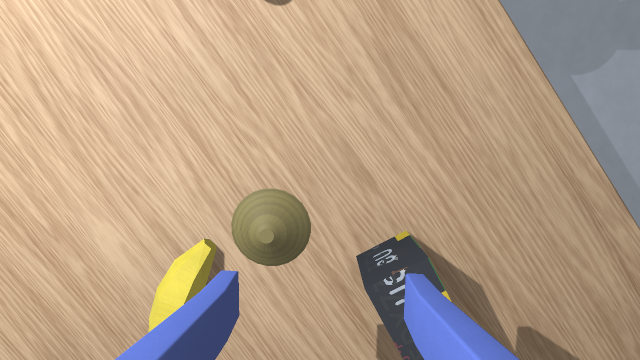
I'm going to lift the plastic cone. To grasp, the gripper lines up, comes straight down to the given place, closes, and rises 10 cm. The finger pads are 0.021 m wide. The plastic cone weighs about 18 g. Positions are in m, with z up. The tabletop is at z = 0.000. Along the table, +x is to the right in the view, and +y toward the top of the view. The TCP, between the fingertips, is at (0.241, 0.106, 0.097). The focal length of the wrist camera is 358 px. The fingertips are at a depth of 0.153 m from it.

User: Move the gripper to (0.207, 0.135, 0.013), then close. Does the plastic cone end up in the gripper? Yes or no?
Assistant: No

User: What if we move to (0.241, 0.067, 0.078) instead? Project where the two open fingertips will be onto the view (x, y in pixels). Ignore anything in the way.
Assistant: (250, 351) and (393, 354)

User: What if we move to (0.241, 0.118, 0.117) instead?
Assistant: (225, 287) and (417, 290)

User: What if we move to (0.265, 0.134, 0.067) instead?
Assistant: (298, 214) and (440, 216)

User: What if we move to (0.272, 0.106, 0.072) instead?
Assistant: (311, 272) and (454, 274)

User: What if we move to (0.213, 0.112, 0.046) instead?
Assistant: (209, 243) and (334, 245)

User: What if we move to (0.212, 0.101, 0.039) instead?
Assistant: (213, 257) and (333, 259)

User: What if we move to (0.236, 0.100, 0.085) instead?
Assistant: (234, 295) and (387, 297)
